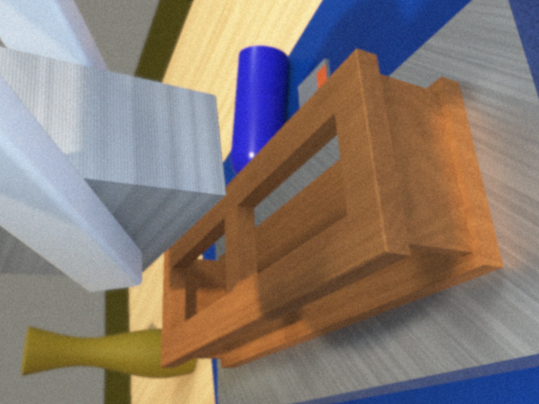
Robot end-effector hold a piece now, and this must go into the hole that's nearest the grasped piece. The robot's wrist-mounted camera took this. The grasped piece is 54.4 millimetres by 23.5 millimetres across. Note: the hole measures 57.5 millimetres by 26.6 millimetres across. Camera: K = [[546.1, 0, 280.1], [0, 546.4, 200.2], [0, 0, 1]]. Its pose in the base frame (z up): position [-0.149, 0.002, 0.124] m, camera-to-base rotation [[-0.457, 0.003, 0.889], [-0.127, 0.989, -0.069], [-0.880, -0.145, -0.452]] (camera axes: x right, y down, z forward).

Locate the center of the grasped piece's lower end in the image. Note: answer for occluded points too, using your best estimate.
(173, 197)

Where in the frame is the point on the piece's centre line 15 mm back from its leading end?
(110, 190)

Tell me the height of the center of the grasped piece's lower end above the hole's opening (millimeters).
30.9 mm

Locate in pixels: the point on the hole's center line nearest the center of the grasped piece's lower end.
(171, 192)

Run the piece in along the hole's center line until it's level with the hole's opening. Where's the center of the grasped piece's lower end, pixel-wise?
(285, 214)

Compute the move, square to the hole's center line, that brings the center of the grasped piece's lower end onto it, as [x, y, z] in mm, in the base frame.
[2.4, -1.3, 0.0]

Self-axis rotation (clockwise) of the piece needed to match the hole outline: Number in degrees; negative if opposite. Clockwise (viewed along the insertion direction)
1

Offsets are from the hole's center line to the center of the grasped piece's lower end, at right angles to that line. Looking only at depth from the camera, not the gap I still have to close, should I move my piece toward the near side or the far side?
Toward the far side.

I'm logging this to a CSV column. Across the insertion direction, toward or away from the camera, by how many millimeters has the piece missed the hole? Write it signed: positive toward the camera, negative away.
2.5

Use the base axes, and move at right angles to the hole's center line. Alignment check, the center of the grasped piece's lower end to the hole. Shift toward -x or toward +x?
+x

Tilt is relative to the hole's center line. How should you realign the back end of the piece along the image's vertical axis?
Tilt it up

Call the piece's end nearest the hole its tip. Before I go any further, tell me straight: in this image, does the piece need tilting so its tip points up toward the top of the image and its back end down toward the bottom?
No

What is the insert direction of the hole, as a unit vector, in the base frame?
[0.00, 0.00, -1.00]

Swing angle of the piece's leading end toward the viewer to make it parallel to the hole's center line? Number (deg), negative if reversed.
4

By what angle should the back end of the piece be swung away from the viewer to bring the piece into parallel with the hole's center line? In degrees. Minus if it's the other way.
4

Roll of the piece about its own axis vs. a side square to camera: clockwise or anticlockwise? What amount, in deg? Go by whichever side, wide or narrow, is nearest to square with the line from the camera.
Anticlockwise, 26°
